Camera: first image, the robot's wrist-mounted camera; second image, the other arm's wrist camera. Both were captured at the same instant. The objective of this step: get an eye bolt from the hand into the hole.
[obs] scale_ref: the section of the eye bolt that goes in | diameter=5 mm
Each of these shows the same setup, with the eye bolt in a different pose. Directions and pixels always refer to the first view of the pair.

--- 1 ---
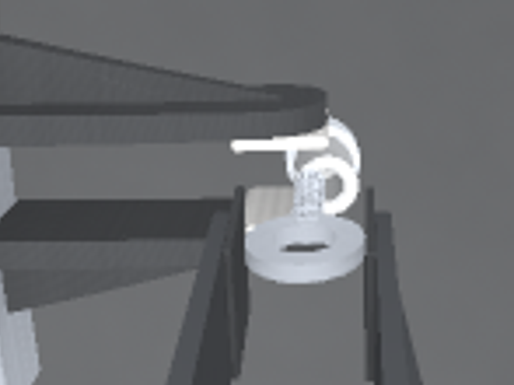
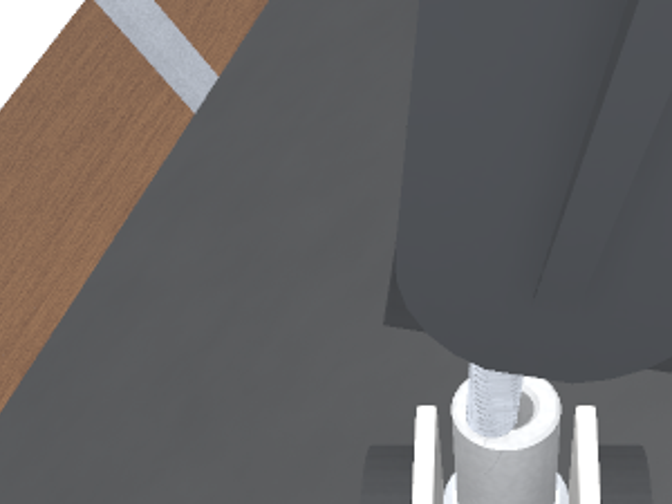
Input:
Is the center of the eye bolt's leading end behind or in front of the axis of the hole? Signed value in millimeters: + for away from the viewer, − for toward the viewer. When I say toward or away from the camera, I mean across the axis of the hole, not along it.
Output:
-1.7
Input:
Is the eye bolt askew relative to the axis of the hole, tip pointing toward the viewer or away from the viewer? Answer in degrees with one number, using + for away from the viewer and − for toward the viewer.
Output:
-4
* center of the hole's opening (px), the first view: x=327, y=186
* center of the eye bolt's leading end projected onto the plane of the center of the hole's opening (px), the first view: x=310, y=179

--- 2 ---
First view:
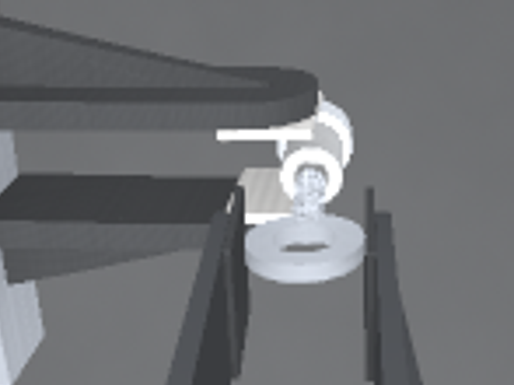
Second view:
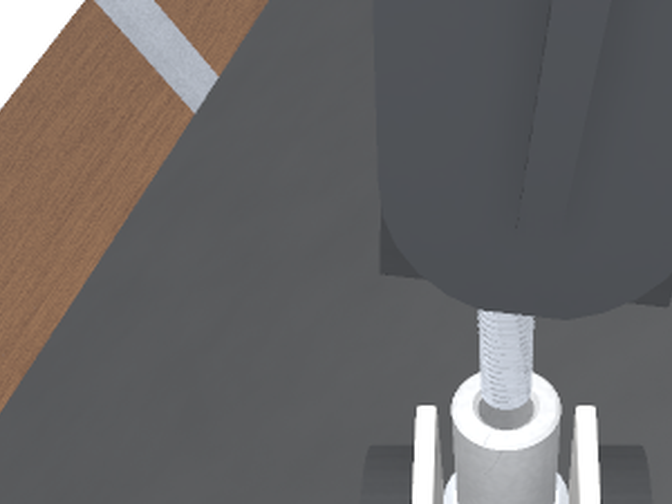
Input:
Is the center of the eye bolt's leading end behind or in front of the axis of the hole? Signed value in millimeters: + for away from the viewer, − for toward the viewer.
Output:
0.0
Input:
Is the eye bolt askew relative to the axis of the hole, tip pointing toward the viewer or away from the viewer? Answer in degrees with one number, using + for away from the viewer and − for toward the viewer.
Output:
0
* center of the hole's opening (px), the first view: x=311, y=178
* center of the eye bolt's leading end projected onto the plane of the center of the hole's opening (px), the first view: x=311, y=178
